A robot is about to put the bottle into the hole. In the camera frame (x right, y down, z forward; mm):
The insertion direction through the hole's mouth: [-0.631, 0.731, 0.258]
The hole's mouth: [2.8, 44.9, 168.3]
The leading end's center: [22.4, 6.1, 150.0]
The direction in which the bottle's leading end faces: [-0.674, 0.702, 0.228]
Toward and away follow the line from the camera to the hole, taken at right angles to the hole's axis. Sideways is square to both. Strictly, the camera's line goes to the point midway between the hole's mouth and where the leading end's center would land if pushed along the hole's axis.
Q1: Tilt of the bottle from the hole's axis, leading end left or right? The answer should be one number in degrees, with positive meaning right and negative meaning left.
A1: -2.6

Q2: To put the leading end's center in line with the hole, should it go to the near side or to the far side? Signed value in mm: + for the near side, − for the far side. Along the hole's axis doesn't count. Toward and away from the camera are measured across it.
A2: -8.4

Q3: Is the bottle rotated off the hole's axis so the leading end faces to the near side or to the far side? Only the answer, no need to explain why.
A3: Near side

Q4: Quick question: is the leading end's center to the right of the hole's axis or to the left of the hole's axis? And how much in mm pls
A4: Left, 9.2 mm
